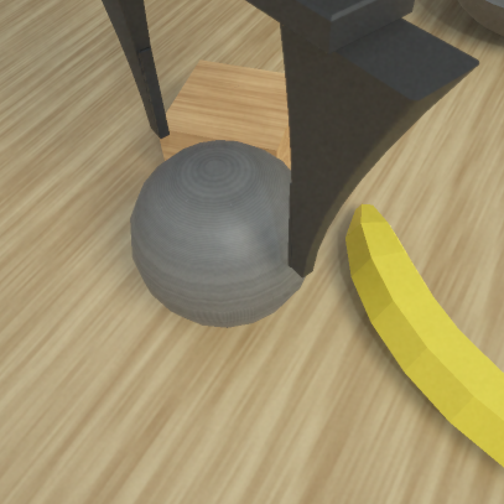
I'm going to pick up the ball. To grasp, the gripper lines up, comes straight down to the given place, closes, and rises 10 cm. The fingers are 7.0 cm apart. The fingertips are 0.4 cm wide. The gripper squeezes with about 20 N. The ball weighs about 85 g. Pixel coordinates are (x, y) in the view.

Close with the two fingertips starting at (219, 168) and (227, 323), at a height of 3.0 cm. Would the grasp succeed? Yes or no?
Yes
